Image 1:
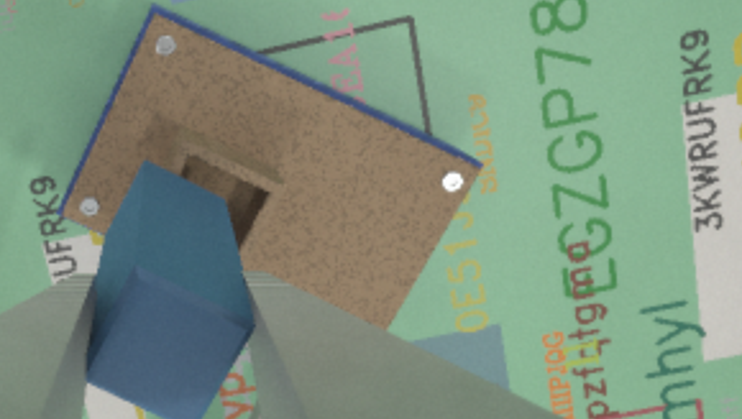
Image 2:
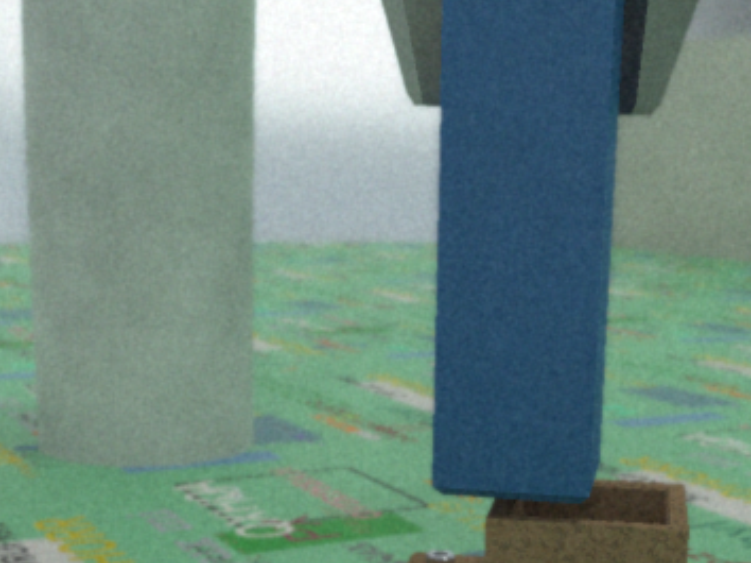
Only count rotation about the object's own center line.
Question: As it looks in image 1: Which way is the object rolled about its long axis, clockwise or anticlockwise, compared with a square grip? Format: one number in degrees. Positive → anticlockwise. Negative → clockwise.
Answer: -28

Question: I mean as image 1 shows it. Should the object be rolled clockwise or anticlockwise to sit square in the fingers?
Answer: anticlockwise
